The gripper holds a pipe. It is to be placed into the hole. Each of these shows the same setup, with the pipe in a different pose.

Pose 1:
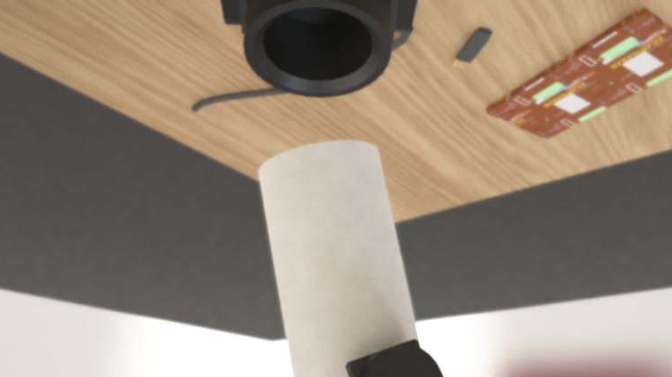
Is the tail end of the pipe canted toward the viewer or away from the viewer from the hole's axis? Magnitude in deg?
10 degrees away
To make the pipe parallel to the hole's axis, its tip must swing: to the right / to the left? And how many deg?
12 degrees right
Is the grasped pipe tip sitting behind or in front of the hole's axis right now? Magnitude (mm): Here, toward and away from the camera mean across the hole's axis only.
2.3 mm in front
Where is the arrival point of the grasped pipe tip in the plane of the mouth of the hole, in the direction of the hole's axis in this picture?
[321, 47]

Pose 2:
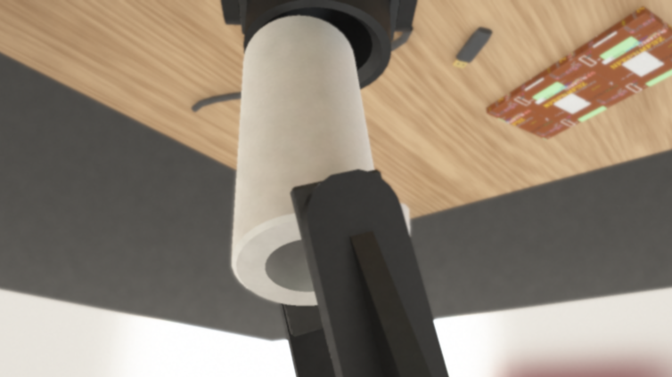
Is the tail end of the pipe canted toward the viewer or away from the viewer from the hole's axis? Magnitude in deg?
19 degrees toward
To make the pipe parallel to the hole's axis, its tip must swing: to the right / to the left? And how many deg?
4 degrees right
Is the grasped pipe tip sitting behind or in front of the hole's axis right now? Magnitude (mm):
1.0 mm in front
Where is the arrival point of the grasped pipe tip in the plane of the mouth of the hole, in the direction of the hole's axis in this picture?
[300, 50]

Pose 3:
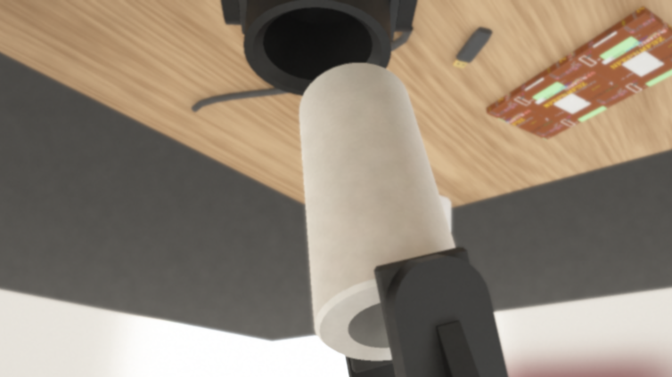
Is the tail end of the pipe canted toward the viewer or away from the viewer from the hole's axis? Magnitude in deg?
20 degrees toward
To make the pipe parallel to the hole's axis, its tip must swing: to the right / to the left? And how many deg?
5 degrees right
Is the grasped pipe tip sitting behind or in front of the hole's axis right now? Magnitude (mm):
2.0 mm behind
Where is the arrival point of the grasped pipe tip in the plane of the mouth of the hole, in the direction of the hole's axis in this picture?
[354, 61]

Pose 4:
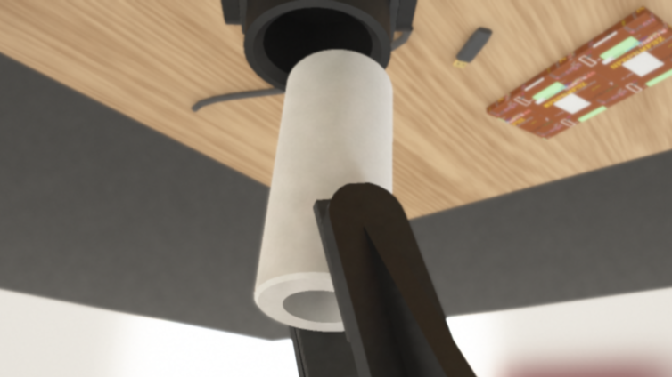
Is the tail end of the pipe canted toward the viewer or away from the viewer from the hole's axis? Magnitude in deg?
11 degrees toward
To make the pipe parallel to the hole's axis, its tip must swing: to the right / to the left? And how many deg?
3 degrees left
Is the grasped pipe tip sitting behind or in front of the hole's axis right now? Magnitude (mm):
5.2 mm behind
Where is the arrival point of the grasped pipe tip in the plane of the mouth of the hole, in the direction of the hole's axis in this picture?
[339, 70]

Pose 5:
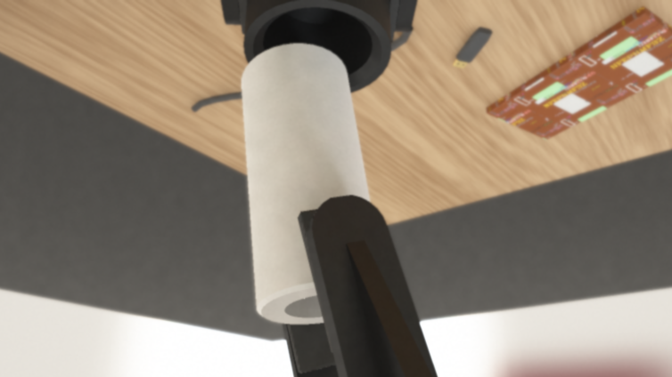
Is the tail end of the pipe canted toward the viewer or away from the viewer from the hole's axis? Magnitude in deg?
5 degrees toward
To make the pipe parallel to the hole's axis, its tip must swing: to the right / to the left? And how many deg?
8 degrees right
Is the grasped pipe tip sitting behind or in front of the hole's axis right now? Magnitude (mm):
4.7 mm behind
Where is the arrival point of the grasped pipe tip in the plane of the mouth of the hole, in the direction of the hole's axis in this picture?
[295, 67]

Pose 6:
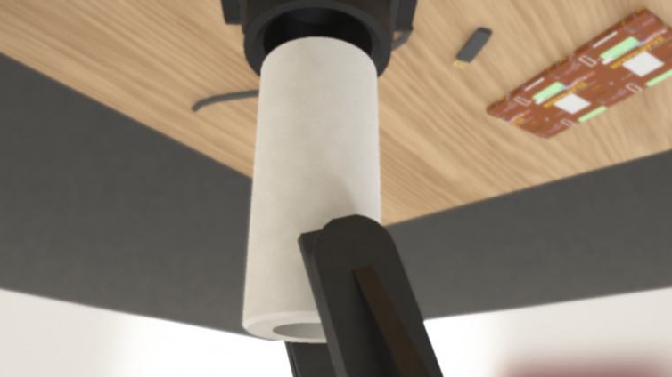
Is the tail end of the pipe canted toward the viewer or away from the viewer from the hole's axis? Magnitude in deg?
1 degree toward
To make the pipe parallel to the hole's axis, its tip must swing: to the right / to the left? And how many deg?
0 degrees
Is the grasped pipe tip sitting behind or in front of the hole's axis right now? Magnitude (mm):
3.9 mm in front
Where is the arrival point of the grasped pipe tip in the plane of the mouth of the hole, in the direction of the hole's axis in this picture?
[319, 42]

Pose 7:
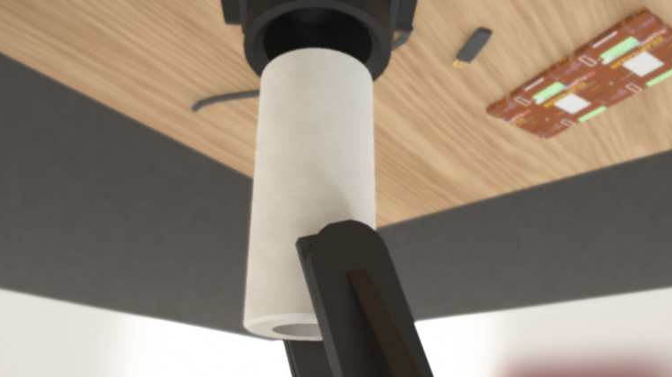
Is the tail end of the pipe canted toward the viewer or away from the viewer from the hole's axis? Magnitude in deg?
0 degrees
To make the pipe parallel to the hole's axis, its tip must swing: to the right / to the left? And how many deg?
0 degrees
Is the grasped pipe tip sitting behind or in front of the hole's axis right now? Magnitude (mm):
0.0 mm
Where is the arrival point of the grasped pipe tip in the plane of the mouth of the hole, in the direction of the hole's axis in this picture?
[317, 54]

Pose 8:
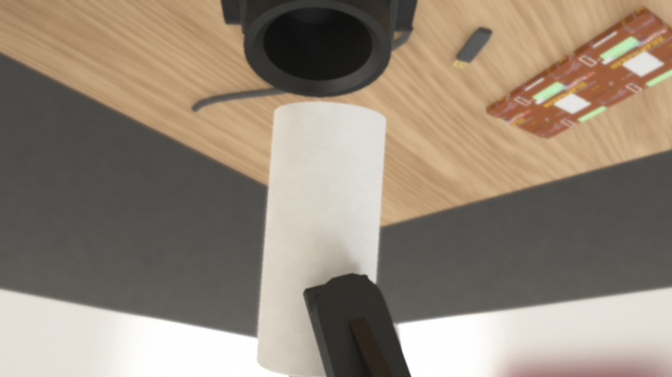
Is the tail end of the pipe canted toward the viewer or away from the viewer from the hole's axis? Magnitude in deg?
18 degrees away
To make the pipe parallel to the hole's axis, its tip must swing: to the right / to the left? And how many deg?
3 degrees left
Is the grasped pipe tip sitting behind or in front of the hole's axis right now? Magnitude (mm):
1.8 mm behind
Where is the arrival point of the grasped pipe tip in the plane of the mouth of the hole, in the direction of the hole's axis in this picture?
[331, 60]
